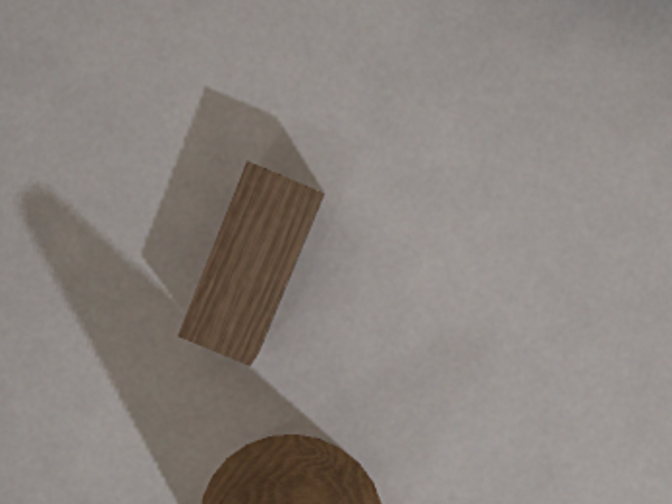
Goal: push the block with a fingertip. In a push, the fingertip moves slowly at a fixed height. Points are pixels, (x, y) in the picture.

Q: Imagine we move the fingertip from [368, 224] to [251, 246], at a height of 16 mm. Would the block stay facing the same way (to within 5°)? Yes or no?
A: No
